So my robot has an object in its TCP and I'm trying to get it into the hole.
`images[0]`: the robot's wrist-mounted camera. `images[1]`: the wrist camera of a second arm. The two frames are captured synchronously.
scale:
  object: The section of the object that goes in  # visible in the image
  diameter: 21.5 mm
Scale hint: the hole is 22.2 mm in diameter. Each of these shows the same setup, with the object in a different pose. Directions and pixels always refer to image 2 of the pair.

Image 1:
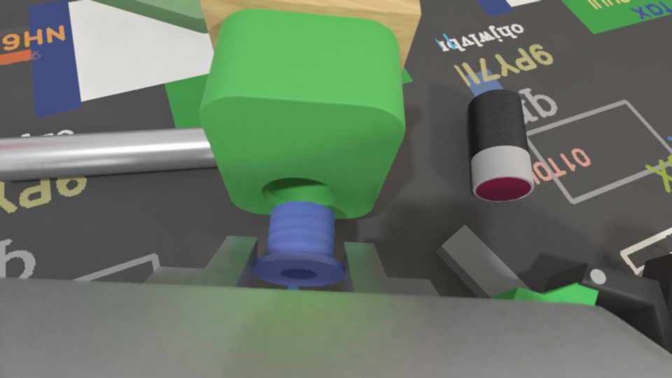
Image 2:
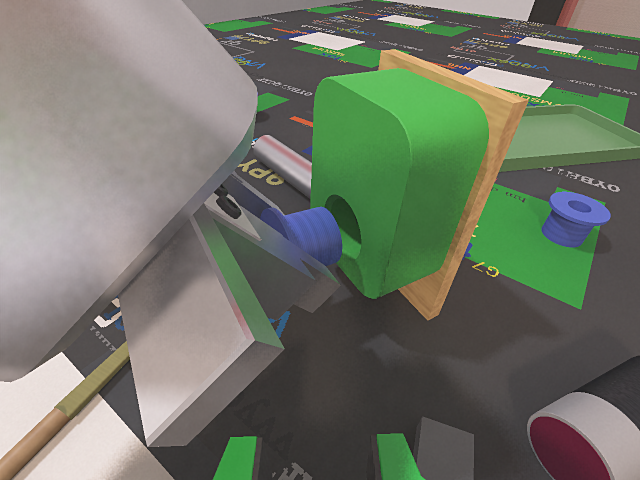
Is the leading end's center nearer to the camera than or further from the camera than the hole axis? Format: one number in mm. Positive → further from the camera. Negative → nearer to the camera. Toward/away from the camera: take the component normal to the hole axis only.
-2
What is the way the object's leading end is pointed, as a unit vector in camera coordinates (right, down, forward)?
[0.86, -0.26, 0.43]

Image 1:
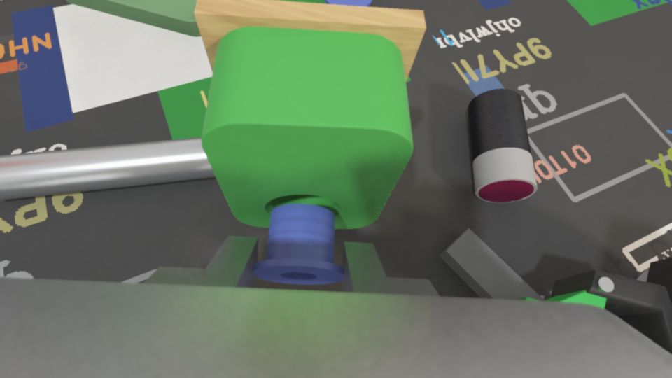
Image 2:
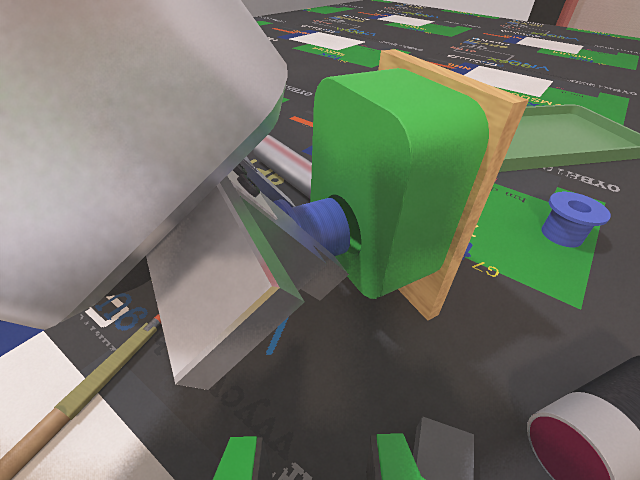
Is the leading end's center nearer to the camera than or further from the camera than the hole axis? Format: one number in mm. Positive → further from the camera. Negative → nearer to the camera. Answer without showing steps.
-1
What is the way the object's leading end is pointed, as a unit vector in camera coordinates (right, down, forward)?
[0.89, -0.28, 0.37]
